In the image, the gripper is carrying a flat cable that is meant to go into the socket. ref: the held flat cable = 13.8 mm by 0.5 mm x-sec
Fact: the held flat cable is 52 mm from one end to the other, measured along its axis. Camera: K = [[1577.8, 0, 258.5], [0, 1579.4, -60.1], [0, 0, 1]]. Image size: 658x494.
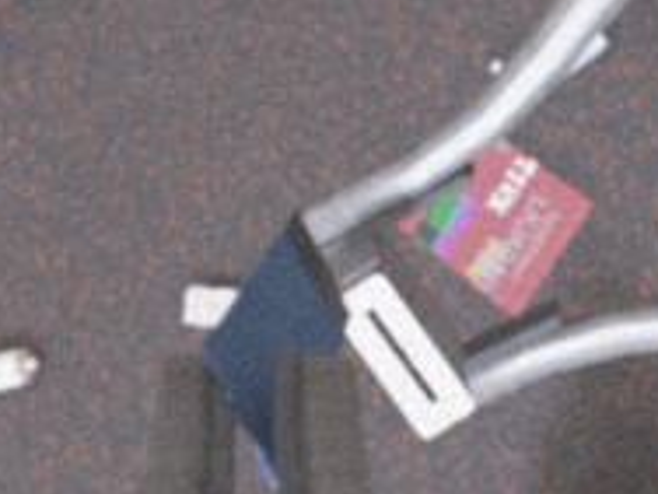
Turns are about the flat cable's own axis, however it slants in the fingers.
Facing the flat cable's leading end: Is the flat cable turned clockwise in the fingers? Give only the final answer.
yes

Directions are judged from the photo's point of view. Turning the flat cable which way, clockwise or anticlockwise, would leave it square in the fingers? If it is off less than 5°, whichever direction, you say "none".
clockwise

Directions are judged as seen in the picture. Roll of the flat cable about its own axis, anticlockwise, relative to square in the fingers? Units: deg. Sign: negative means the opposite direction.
29

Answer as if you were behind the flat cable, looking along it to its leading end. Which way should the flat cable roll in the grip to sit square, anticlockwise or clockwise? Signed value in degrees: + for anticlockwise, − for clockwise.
-29
